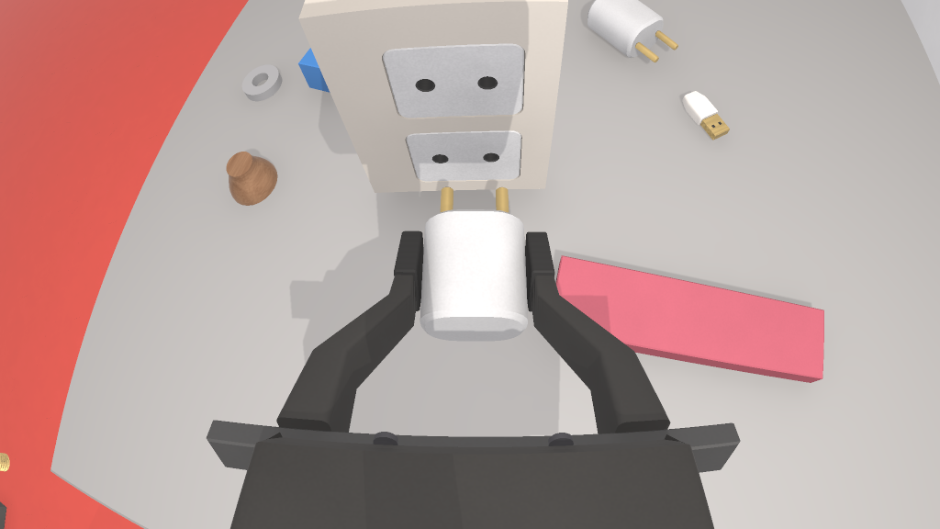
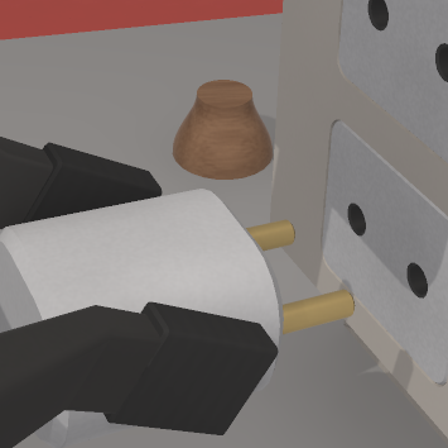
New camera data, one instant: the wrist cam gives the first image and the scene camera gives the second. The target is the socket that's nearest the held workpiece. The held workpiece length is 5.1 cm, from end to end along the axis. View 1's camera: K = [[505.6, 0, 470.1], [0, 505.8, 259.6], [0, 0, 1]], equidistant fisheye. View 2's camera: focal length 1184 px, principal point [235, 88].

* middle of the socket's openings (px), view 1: [465, 158]
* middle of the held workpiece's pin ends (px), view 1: [474, 189]
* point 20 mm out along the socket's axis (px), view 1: [464, 205]
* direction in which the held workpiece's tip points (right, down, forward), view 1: [0.01, -0.90, 0.44]
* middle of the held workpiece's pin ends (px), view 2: [318, 265]
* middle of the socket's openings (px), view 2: [385, 248]
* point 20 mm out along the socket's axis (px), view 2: [285, 279]
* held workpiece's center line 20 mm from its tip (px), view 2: [210, 291]
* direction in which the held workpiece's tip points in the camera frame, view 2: [0.88, -0.14, 0.45]
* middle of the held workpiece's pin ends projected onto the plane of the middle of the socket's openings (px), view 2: [400, 241]
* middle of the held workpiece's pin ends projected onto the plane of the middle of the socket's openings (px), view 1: [474, 151]

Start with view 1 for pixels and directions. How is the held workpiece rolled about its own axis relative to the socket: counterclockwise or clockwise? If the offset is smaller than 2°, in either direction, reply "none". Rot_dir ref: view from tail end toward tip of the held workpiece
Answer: clockwise

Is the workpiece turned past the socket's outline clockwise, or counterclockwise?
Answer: clockwise

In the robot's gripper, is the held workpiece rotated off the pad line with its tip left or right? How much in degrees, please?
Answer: 0°

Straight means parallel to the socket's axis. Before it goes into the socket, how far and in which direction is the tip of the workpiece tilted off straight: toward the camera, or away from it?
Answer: 4° away from the camera

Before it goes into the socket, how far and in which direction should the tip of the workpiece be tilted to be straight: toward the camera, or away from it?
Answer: 4° toward the camera

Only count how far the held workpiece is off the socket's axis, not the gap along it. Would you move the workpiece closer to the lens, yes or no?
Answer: No

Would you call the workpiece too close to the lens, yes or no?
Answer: Yes
